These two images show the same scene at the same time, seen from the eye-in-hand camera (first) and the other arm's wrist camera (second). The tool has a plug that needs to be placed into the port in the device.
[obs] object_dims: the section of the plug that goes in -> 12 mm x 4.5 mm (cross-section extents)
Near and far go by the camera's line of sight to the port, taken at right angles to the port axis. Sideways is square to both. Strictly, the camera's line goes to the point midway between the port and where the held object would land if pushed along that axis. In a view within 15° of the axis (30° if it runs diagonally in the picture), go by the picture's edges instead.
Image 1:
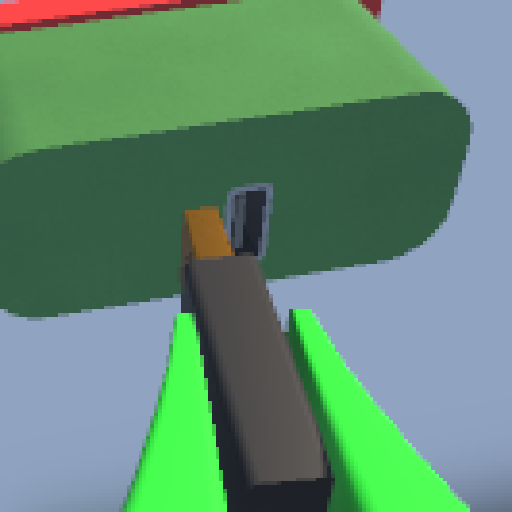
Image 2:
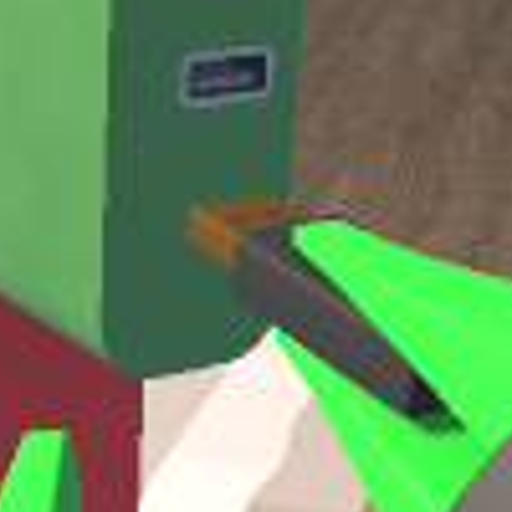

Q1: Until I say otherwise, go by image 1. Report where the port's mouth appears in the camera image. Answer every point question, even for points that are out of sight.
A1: (246, 225)

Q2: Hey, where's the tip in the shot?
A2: (197, 245)

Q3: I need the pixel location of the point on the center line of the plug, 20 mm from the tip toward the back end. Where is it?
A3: (229, 350)

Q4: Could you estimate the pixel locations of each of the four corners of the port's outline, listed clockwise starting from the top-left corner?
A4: (234, 193), (266, 188), (258, 255), (228, 260)

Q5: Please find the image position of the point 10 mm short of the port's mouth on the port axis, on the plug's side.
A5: (269, 265)

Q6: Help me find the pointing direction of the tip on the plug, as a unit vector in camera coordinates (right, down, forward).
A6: [-0.09, -0.71, 0.70]

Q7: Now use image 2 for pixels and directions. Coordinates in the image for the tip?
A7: (226, 215)

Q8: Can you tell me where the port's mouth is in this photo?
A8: (227, 76)

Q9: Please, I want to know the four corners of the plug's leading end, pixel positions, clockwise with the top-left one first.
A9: (189, 205), (266, 191), (262, 224), (185, 239)

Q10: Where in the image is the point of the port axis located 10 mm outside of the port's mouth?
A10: (272, 95)

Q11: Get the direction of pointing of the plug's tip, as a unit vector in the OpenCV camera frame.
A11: [-0.60, -0.49, 0.64]

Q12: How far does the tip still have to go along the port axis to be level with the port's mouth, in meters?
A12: 0.015 m

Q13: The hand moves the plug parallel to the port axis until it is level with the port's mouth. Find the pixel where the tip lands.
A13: (159, 181)

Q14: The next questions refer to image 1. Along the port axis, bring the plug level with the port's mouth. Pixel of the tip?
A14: (166, 182)

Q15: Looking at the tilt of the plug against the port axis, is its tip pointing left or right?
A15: Right

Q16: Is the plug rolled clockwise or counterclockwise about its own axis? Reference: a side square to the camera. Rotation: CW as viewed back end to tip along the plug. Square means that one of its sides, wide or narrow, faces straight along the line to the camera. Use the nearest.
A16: Clockwise

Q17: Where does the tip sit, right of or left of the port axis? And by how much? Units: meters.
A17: 0.007 m left

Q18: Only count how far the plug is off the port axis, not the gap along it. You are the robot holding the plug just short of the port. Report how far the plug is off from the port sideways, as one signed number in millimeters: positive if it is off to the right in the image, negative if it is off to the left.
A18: -7 mm

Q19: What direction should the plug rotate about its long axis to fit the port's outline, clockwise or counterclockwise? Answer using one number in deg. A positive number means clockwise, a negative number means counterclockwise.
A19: 0

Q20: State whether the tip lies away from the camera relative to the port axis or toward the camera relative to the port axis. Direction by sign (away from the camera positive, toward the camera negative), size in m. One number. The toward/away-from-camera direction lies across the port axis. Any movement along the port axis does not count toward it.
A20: -0.015

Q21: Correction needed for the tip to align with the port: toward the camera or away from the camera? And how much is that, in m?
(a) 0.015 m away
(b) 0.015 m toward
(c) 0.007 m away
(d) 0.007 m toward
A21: a

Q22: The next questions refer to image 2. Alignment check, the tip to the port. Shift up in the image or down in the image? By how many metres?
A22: 0.016 m up

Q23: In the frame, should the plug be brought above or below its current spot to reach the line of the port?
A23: Above

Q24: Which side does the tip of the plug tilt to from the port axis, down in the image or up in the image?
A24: Up

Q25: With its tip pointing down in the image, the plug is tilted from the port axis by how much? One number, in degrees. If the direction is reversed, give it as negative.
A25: -5

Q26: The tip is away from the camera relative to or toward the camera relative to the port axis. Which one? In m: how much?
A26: 0.003 m toward

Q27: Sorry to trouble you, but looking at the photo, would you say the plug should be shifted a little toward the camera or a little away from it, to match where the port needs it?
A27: away
